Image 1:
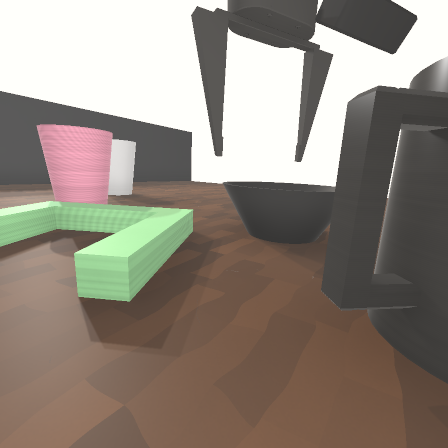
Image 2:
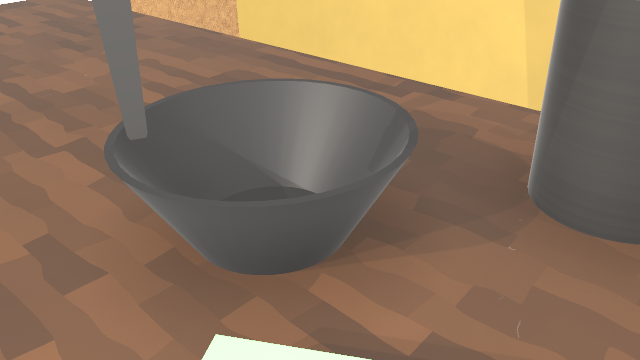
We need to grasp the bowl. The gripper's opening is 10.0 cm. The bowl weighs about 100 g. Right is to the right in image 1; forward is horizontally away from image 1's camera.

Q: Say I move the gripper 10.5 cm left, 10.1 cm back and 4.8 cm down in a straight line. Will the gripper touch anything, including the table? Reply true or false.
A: true
